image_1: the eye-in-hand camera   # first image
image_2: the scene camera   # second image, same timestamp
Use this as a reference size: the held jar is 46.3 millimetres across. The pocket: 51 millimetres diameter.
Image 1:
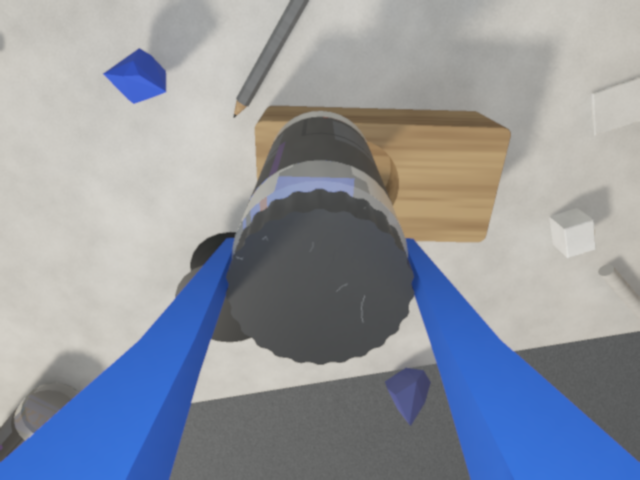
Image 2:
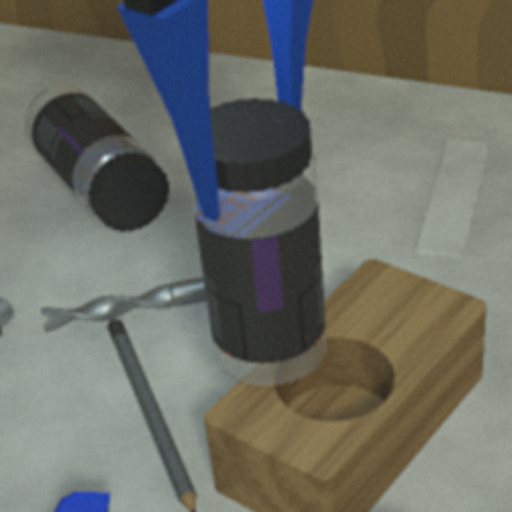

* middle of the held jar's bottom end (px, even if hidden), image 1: (320, 161)
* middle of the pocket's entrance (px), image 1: (350, 187)
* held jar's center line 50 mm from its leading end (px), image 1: (320, 204)
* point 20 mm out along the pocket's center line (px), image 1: (353, 202)
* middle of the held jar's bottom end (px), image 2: (270, 349)
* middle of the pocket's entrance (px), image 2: (334, 377)
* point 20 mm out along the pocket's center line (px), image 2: (332, 342)
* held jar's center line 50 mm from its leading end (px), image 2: (260, 253)
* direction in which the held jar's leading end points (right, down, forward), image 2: [0.06, 0.77, 0.63]
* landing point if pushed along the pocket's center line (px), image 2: (274, 383)
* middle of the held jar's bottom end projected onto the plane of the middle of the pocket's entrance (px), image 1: (320, 150)
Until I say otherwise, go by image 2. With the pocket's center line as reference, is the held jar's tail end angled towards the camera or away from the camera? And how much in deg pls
0 degrees
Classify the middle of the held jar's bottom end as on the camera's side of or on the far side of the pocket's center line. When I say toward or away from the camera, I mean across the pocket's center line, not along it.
camera's side
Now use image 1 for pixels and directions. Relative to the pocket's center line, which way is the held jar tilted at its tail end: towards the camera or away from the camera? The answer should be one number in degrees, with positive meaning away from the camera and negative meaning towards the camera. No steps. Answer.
0
